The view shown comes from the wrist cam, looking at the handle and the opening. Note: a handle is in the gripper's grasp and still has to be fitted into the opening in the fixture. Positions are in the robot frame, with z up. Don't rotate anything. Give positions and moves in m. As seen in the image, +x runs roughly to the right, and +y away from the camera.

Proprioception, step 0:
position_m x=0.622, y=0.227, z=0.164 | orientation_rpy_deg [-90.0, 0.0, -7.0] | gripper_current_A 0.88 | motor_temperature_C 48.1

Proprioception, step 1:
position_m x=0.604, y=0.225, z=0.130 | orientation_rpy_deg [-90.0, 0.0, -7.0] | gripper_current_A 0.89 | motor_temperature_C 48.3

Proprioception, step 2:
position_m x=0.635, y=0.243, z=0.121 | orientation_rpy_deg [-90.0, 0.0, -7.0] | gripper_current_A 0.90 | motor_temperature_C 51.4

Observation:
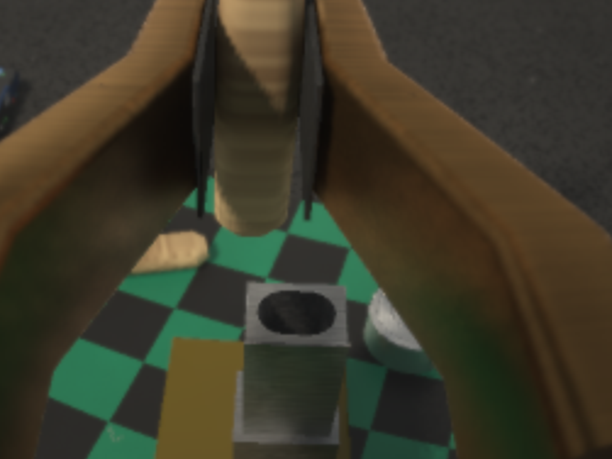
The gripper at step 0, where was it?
x=0.622, y=0.227, z=0.164
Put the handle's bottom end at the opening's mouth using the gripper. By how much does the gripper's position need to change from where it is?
x=0.008, y=-0.010, z=-0.015
